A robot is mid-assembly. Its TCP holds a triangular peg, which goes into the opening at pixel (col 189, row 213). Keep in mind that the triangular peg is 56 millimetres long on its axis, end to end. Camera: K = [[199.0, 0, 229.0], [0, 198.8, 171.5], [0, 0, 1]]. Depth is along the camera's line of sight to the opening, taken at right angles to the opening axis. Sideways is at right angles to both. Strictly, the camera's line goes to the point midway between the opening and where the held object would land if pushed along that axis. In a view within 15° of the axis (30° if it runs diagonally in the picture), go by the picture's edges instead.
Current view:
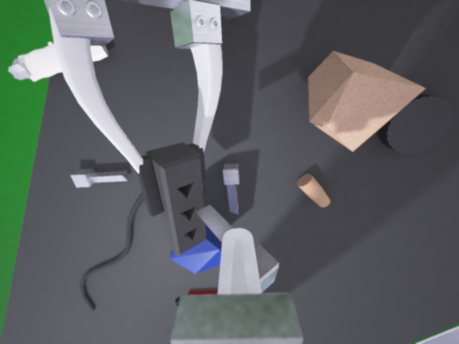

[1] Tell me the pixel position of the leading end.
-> [202, 211]
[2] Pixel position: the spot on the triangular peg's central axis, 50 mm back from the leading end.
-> [258, 273]
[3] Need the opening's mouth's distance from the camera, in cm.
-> 13.4 cm
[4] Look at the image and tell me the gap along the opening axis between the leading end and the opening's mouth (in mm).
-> 6.2 mm
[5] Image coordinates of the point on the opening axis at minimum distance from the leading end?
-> [194, 219]
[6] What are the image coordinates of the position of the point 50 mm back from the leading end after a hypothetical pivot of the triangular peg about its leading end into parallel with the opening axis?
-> [259, 268]
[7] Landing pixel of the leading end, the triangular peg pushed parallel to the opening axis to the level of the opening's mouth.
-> [197, 206]
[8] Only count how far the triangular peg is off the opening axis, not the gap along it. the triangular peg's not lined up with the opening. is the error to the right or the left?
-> to the right
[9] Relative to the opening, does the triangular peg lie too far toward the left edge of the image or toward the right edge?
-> It lies too far toward the right edge.
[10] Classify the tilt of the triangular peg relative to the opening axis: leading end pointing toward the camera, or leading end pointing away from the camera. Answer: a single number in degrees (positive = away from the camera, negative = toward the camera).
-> -4
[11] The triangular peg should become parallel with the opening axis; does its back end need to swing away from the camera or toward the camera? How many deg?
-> Toward, 4°
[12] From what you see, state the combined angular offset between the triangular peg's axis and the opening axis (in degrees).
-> 4°
